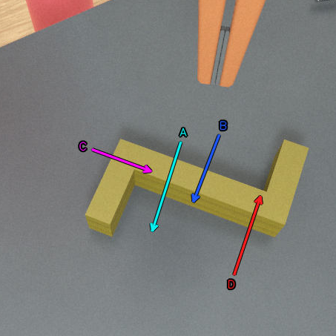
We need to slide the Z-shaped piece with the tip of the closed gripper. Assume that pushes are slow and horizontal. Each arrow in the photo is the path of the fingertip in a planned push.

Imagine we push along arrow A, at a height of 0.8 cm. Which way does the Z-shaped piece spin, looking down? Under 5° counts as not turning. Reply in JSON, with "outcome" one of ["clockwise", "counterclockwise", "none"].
{"outcome": "counterclockwise"}

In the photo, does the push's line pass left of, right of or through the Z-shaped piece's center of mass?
Left of it

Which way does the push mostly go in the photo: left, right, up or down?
down

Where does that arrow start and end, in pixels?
From (180, 142) to (152, 230)
